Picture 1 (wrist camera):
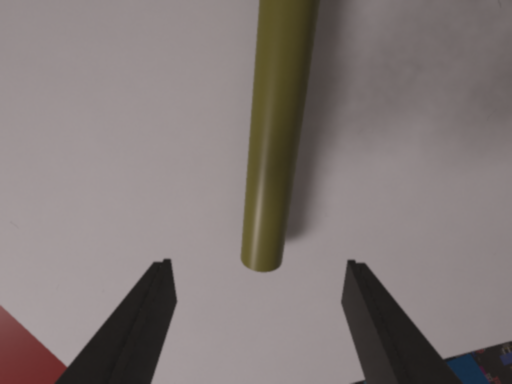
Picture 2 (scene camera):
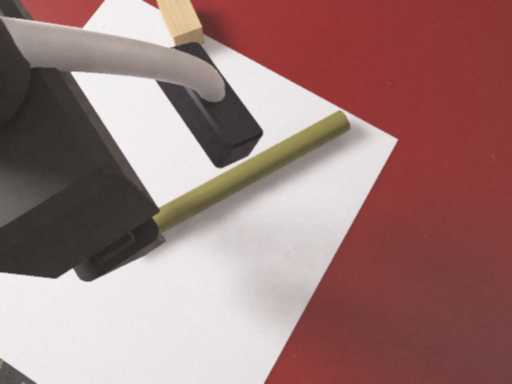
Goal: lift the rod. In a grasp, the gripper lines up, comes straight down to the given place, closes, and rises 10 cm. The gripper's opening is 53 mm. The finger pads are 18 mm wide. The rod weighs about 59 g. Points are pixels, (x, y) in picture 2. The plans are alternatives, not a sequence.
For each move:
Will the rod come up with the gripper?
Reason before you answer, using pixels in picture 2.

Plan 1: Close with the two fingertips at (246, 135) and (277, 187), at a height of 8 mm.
Way in: clear.
The fingers overlap it by 11 mm from their tips.
Width at the pads: 19 mm
Once gripped, the pads press on it head-on.
Weight: about 59 g
Center of mass: (237, 178), 25 mm horizontally from the middle of where it's gripped
The pads can hold that.
Answer: Yes.

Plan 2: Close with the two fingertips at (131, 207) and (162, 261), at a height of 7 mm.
Way in: clear.
The fingers overlap it by 13 mm from their tips.
Width at the pads: 19 mm
Once gripped, the pads press on it head-on.
Weight: about 59 g
Center of mass: (237, 178), 87 mm horizontally from the middle of where it's gripped
The pads can hold that.
Answer: Yes.

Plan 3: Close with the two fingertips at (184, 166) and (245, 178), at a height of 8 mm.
Way in: a finger hits the rod at (249, 168).
Answer: No.
